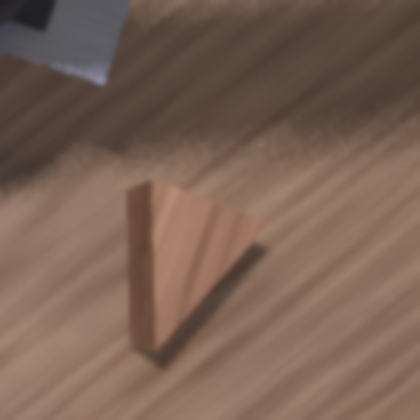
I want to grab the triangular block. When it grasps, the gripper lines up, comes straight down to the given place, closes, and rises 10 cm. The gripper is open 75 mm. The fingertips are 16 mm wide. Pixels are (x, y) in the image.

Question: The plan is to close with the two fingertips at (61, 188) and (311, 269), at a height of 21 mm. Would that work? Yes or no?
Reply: Yes
